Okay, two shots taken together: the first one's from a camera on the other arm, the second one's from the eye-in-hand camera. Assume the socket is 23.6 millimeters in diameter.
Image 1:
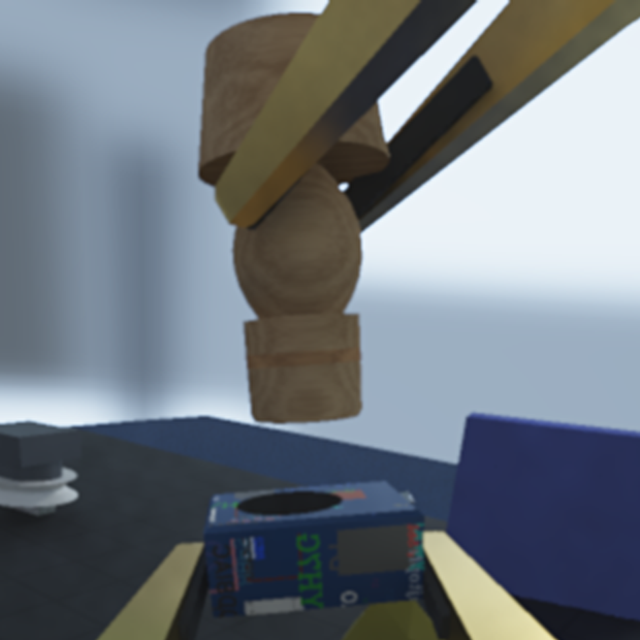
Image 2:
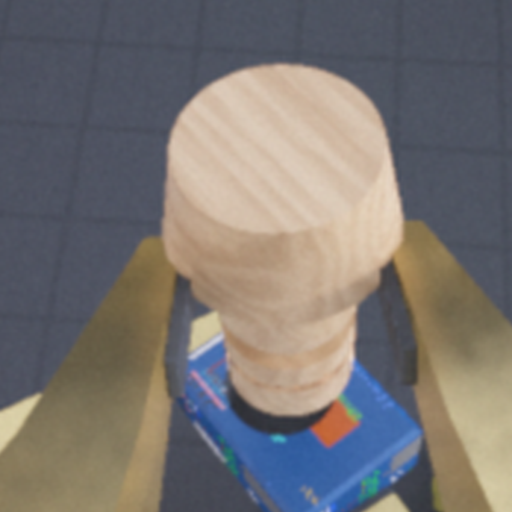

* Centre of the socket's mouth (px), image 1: [289, 502]
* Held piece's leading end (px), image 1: [306, 417]
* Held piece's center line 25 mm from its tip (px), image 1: [299, 287]
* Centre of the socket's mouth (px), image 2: [280, 383]
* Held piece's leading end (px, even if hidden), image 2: [289, 361]
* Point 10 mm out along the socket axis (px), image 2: [279, 360]
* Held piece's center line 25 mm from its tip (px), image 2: [285, 292]
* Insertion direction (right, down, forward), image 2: [0.08, 0.52, 0.85]
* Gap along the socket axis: 18 mm
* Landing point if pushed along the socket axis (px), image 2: [292, 401]
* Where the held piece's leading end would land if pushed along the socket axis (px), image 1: [311, 501]
